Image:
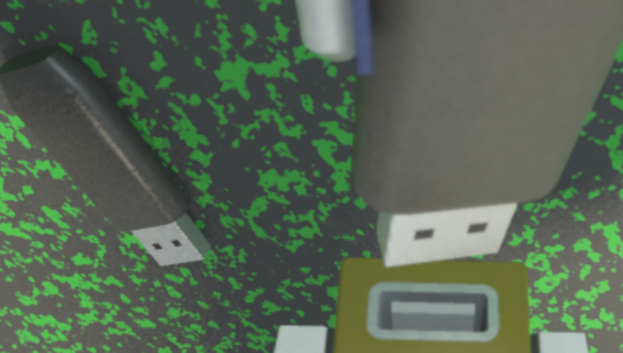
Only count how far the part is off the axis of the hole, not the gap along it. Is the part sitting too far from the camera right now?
Yes
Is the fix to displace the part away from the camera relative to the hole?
No
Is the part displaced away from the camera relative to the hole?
Yes
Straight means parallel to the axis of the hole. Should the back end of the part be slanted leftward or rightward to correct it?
It should be slanted leftward.
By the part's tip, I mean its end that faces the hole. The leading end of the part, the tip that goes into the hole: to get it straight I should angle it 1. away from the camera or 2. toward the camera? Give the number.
2
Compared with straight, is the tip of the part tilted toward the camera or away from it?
The tip is tilted 3° away from the camera.
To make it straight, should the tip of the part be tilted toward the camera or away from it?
The tip should be tilted 3° toward the camera.
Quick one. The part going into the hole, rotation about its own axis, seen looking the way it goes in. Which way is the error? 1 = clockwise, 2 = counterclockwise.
2
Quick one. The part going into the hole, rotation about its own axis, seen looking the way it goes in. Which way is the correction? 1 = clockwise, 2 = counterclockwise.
1
